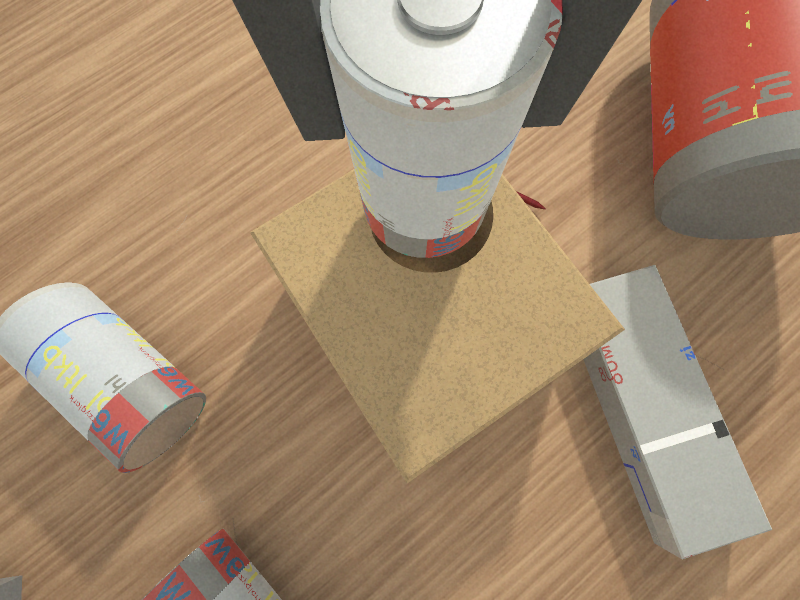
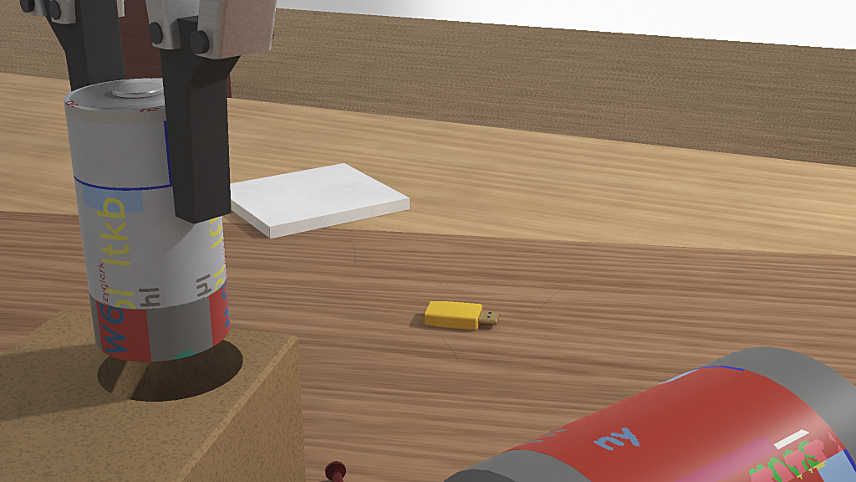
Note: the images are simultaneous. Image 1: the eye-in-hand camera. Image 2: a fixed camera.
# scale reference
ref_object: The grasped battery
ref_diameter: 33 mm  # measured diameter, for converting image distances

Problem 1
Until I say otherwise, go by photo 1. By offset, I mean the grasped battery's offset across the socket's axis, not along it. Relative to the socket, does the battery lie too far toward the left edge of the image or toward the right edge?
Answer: It lies too far toward the left edge.
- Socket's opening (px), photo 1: [430, 212]
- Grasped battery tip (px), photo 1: [424, 199]
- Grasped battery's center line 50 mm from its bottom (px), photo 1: [435, 61]
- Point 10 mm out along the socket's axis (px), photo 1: [432, 197]
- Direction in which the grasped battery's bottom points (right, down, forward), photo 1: [0.02, 0.22, 0.98]
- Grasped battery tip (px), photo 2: [163, 332]
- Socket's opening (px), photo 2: [171, 365]
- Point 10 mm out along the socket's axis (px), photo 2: [167, 329]
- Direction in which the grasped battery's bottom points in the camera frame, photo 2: [0.00, 0.93, 0.37]
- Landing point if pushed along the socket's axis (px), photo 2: [166, 362]
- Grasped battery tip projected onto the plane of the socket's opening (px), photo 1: [423, 212]
